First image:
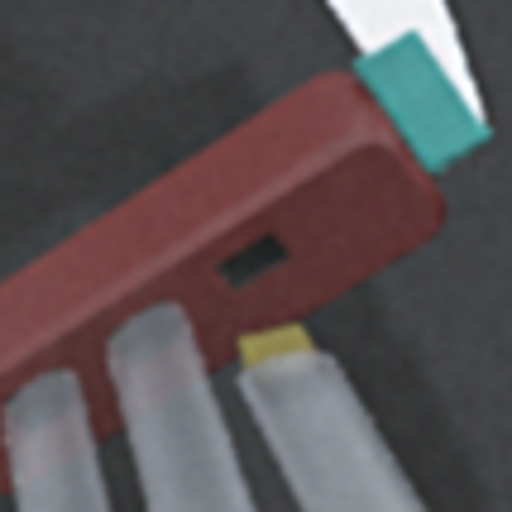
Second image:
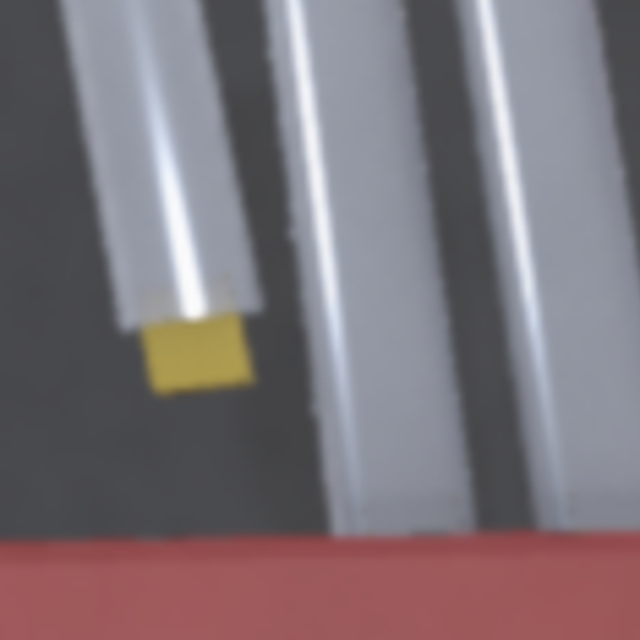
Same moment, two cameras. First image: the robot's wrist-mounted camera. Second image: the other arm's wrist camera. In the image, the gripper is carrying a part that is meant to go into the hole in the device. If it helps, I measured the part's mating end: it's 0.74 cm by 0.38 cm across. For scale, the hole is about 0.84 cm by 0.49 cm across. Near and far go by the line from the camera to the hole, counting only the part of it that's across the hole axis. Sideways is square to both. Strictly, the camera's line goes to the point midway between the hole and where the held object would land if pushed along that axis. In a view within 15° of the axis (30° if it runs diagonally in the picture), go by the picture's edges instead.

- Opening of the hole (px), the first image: (253, 261)
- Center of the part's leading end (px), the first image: (270, 344)
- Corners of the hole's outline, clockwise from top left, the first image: (213, 266), (271, 230), (293, 256), (235, 292)
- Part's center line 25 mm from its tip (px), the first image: (349, 486)
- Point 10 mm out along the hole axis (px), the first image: (273, 307)
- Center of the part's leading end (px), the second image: (204, 388)
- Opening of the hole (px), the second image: (198, 539)
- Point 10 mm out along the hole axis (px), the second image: (184, 407)
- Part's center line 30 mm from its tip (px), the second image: (136, 35)
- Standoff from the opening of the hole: 11.6 mm
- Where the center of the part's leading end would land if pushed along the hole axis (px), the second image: (220, 538)
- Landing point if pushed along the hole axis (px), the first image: (247, 289)

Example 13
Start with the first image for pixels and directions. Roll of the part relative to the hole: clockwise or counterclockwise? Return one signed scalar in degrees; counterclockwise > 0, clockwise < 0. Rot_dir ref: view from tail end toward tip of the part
-26.1

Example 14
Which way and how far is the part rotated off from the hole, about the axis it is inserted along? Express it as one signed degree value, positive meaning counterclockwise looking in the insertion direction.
-26.1°

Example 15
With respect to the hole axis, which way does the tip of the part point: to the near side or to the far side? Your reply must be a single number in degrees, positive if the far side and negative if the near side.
-3.4

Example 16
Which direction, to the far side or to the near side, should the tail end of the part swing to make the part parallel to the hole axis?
Near side

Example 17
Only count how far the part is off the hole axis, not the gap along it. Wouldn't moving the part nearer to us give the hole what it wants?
Yes

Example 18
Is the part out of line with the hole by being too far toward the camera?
No

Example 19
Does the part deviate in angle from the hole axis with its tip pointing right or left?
Left

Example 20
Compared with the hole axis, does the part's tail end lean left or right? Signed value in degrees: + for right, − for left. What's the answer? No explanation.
+4.3

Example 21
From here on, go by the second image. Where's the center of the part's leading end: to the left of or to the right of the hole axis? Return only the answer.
Right
